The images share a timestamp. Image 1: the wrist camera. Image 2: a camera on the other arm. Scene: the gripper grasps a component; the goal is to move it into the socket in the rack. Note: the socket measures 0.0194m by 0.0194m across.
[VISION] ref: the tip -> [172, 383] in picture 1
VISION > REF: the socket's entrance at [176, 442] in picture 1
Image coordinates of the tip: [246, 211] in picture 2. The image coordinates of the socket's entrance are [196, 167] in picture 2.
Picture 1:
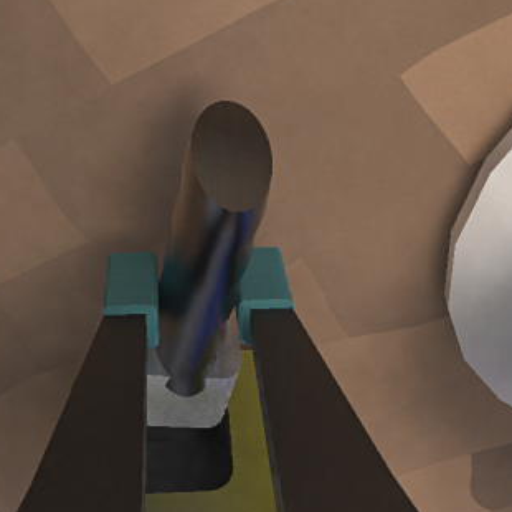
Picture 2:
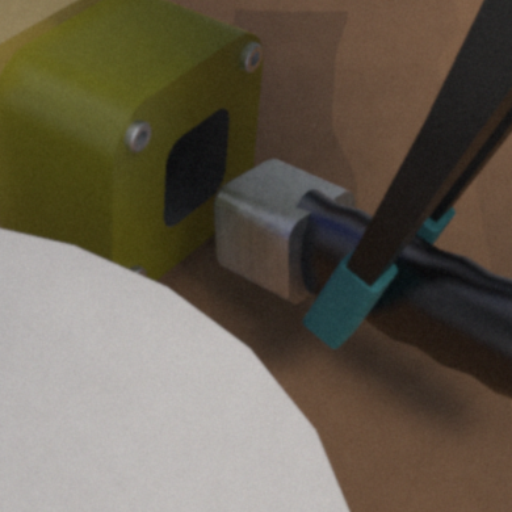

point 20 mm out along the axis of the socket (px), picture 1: [173, 374]
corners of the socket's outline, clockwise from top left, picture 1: [122, 398], [227, 394], [235, 490], [121, 494]
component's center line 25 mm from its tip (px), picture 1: [192, 304]
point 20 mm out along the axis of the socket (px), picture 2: [289, 210]
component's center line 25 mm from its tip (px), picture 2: [356, 264]
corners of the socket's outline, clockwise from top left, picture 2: [166, 147], [230, 100], [224, 186], [162, 235]
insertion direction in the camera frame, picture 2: [-0.77, -0.39, 0.50]
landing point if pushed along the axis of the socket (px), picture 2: [196, 187]
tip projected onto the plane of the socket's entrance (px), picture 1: [174, 420]
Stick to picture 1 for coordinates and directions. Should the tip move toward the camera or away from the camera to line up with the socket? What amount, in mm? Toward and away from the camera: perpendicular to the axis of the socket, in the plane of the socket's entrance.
5 mm toward
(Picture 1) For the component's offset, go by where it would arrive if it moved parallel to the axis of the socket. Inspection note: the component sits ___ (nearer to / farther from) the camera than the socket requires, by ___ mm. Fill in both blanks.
Farther from, 5 mm
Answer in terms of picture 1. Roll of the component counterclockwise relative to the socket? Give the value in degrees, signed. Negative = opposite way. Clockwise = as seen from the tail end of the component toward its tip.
0
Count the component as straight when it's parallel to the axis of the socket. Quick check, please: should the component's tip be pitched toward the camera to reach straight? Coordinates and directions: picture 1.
Yes
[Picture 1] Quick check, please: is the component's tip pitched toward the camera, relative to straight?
No
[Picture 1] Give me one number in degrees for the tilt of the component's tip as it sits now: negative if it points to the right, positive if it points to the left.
+9°
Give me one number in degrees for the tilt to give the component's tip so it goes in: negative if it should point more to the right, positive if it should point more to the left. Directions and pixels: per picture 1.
-9°
